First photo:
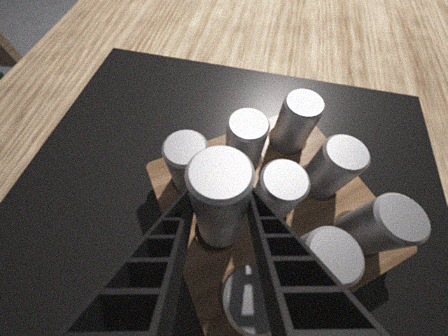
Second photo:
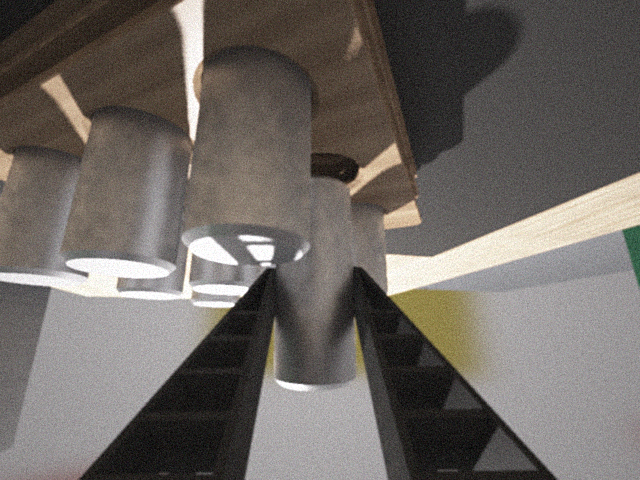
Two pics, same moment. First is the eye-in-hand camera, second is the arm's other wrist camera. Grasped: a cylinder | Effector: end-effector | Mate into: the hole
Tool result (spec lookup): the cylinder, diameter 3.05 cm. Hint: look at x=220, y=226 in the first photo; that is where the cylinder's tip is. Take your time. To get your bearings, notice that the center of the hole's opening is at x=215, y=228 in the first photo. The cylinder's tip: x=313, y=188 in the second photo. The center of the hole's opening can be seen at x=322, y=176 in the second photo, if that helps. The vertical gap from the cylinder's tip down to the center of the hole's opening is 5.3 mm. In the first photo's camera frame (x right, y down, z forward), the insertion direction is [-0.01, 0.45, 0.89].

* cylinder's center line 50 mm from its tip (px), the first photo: x=220, y=196
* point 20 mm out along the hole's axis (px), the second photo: x=322, y=221
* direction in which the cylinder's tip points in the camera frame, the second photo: [-0.01, -0.98, 0.20]
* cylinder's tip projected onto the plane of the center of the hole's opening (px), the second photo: x=313, y=177
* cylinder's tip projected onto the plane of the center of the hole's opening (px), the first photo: x=220, y=228

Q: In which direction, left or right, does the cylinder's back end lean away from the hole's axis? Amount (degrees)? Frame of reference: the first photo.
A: left, 1 degree

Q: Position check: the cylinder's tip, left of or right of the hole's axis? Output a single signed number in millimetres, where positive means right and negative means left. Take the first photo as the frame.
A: 3.7

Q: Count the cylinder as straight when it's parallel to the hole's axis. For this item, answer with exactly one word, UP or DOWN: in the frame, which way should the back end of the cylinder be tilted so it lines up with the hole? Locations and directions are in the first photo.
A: DOWN

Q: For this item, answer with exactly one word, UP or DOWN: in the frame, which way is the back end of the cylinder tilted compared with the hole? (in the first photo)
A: UP

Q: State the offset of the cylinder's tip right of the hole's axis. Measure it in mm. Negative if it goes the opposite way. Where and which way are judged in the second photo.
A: -3.7
